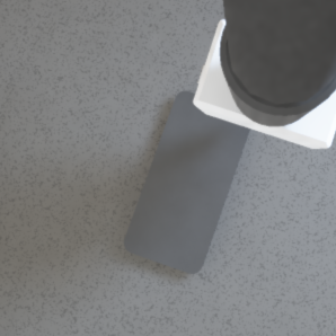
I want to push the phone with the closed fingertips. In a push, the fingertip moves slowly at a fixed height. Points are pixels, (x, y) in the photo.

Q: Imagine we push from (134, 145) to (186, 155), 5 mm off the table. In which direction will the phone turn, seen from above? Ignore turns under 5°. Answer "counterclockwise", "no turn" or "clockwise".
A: clockwise

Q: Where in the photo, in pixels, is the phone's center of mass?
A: (189, 180)
